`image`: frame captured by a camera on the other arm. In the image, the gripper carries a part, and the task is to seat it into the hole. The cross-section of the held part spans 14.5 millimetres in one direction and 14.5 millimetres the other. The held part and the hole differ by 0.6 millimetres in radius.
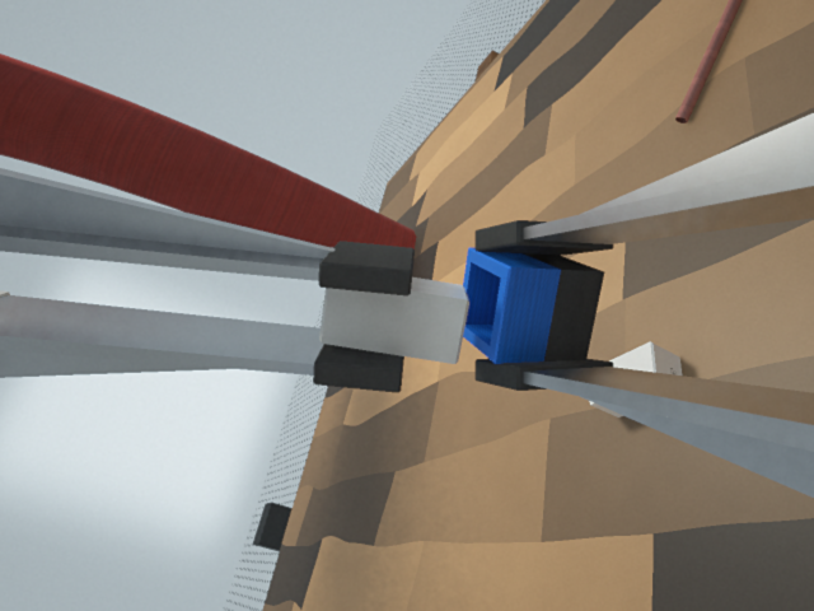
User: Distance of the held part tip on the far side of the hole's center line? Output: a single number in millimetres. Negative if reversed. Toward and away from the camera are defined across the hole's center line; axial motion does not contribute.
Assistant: -2
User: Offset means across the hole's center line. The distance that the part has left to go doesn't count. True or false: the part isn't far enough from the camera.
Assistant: True
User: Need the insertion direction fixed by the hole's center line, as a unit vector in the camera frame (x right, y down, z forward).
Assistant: [0.94, 0.02, 0.33]
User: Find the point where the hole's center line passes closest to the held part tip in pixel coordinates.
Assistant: (458, 302)
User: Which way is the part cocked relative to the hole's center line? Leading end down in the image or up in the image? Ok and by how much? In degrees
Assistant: Down, 7.9 deg
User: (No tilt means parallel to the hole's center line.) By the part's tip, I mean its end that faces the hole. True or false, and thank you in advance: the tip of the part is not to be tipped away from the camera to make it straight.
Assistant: False
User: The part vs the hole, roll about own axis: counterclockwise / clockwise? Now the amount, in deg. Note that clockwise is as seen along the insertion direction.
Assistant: Counterclockwise, 0.3 deg
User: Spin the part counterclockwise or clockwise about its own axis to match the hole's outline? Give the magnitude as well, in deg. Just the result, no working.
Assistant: Clockwise, 0.3 deg
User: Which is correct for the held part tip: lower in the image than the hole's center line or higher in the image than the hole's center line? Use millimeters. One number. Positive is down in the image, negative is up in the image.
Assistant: 5
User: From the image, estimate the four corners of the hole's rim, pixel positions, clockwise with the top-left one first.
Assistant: (470, 262), (500, 277), (489, 346), (461, 324)
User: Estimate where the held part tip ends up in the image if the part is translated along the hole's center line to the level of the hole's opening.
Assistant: (483, 323)
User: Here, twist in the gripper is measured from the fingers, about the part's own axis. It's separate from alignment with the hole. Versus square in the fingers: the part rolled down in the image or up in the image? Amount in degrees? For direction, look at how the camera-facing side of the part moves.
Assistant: Up, 1.2 deg
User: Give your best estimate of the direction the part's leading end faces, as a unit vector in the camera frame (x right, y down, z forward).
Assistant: [0.99, 0.16, 0.01]
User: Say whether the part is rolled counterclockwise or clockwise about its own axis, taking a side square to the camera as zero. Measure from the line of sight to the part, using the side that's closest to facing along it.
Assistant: Clockwise
